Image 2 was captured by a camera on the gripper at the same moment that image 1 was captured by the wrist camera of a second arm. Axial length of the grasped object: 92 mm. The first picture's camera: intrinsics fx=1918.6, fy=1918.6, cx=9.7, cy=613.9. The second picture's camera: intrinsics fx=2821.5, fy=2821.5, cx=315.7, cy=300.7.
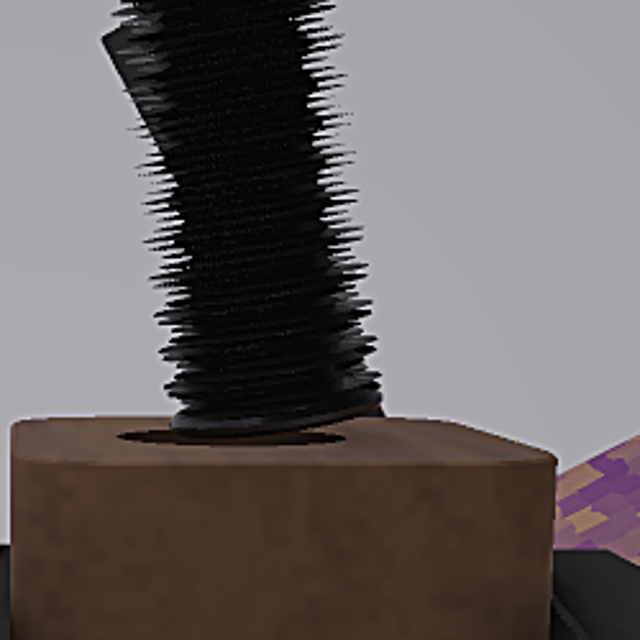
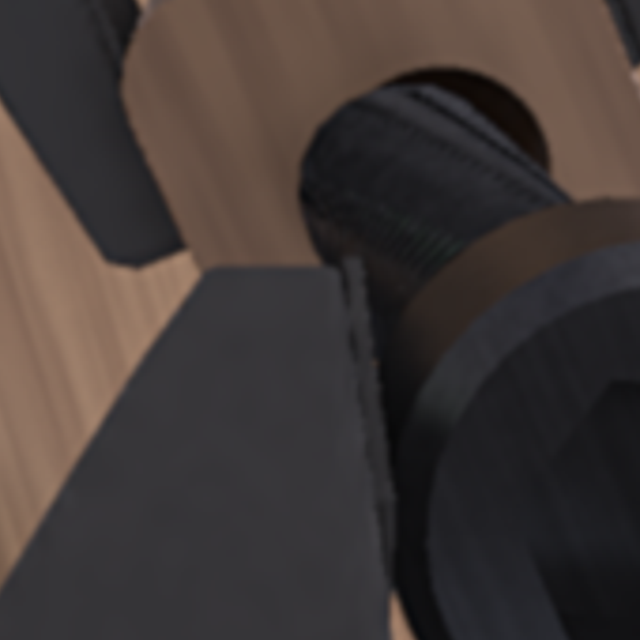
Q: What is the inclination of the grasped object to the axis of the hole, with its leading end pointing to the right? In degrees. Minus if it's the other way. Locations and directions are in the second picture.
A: -7
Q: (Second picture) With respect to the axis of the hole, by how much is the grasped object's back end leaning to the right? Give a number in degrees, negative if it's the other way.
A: 7
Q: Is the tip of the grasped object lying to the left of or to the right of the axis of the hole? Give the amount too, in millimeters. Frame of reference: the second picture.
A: Left, 3.2 mm
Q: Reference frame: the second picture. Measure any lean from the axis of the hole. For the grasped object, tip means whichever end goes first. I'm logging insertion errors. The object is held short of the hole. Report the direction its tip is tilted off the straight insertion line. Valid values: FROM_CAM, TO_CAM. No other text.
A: FROM_CAM
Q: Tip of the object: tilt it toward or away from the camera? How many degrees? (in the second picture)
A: Toward, 6°
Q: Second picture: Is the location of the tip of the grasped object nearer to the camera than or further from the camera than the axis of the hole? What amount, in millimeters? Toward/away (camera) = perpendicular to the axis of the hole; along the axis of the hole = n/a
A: Further, 0.5 mm
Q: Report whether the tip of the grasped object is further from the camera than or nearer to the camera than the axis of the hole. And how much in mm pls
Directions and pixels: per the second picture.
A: Further, 0.5 mm
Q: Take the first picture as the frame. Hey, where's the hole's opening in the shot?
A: [230, 437]
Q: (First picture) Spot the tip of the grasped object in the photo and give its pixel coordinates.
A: [276, 419]
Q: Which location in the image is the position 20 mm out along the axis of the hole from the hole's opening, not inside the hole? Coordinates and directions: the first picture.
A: [236, 156]
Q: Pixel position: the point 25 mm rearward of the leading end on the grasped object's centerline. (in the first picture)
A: [232, 66]
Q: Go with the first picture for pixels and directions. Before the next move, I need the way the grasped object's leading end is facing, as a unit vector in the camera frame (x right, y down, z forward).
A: [0.15, 0.96, 0.22]
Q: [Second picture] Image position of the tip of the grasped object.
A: [399, 186]
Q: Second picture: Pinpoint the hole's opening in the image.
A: [441, 173]
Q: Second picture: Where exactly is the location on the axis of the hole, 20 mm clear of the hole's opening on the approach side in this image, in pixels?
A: [448, 250]
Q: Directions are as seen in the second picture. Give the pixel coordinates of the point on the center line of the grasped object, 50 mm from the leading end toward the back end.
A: [511, 325]
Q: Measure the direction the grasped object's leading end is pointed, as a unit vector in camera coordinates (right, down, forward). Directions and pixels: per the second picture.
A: [-0.10, -0.20, 0.97]
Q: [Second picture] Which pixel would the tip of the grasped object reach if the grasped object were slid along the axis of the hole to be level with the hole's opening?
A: [398, 182]
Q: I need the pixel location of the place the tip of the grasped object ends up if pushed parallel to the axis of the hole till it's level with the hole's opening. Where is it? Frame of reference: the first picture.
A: [276, 437]
